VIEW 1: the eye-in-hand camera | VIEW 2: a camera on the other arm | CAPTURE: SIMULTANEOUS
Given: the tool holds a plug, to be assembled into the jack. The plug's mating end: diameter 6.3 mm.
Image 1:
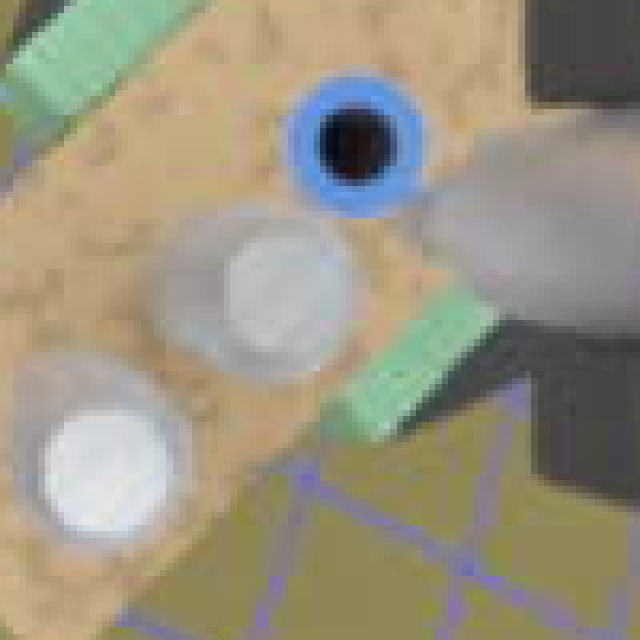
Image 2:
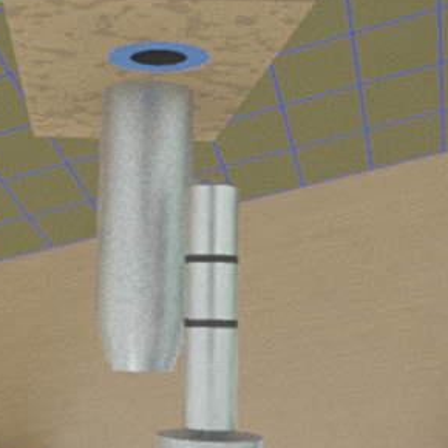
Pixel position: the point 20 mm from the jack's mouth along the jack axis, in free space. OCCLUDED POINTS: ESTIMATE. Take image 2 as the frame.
(155, 224)
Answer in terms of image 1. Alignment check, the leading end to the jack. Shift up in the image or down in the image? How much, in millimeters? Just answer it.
Up, 6 mm
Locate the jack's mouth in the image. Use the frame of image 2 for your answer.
(158, 57)
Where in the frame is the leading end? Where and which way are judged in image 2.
(212, 181)
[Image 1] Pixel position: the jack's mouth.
(356, 145)
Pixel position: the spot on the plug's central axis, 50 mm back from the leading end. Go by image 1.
(631, 221)
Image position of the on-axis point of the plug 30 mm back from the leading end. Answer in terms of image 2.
(209, 435)
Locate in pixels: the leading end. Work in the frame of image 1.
(431, 221)
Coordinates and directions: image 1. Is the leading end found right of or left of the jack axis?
Right
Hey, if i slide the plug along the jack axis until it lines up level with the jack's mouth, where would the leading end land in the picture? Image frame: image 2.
(213, 64)
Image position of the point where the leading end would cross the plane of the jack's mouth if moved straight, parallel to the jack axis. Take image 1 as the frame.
(394, 222)
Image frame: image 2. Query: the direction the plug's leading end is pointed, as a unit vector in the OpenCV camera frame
[0.02, -0.99, 0.10]
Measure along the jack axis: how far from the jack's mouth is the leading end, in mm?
14 mm
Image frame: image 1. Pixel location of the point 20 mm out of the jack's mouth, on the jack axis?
(405, 134)
